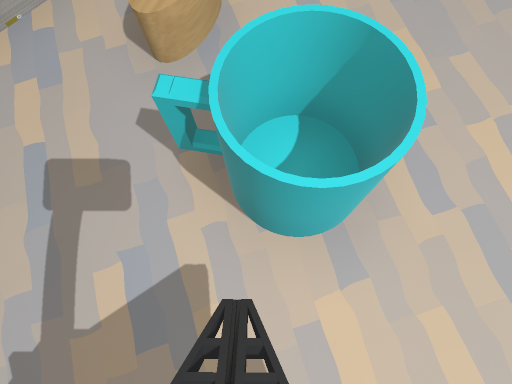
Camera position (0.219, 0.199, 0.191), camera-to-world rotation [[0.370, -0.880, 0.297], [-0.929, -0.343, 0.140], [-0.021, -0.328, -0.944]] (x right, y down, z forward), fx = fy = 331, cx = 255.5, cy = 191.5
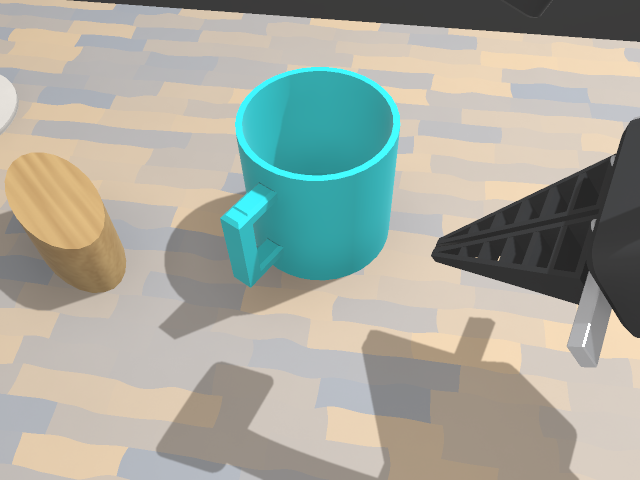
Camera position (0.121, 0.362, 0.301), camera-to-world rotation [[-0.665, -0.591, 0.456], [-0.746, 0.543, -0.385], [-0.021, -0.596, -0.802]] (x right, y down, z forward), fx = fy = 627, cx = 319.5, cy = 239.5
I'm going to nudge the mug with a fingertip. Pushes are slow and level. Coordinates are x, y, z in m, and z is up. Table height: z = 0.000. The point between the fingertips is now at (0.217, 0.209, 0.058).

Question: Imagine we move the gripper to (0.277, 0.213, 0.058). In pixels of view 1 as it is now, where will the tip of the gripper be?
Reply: (280, 163)

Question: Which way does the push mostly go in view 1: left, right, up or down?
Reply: up

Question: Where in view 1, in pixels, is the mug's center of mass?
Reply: (290, 143)

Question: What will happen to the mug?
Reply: It slides along with almost no turn.

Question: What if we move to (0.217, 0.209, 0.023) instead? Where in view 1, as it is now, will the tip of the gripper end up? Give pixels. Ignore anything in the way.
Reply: (242, 303)

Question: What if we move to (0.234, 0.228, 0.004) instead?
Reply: (223, 261)

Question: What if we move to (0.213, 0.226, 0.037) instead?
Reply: (201, 295)
